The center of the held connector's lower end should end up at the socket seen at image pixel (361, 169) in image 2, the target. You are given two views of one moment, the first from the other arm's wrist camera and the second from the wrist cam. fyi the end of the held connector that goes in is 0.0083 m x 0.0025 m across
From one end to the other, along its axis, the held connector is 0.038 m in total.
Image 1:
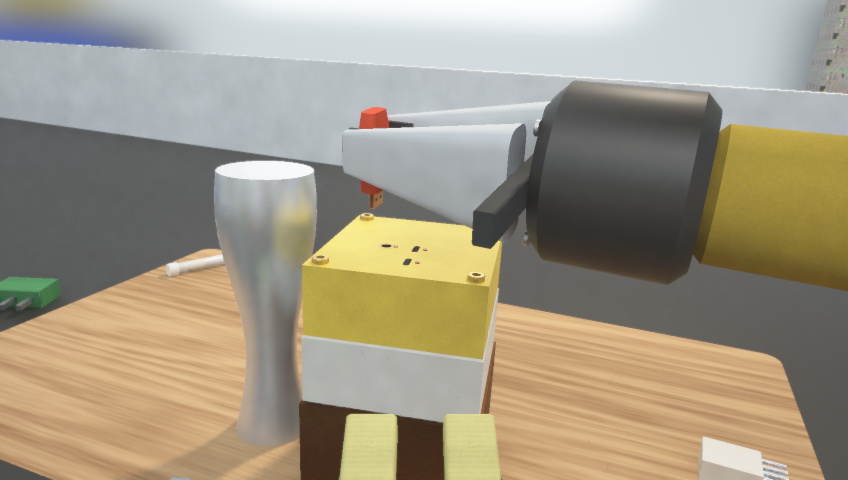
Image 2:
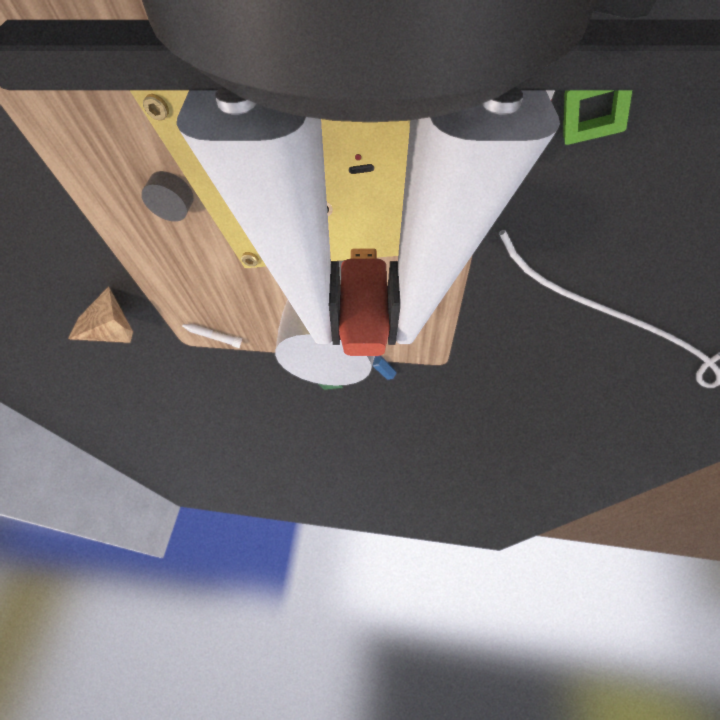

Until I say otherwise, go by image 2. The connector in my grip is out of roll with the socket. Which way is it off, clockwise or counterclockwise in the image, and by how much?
Clockwise, by 13°.
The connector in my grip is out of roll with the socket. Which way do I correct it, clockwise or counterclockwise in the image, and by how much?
Counterclockwise, by 13°.
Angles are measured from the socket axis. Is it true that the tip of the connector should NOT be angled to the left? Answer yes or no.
yes
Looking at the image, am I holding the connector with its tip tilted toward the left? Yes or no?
Yes
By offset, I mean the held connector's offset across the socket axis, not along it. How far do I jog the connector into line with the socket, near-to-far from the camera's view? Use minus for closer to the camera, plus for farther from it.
-12 mm
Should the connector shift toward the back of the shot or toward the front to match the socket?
Toward the front
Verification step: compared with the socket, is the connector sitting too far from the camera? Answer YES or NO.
YES
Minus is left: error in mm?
5 mm
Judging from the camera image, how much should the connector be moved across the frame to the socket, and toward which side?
5 mm toward the left
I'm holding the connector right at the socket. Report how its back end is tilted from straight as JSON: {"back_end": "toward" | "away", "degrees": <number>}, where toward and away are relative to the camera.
{"back_end": "toward", "degrees": 2}
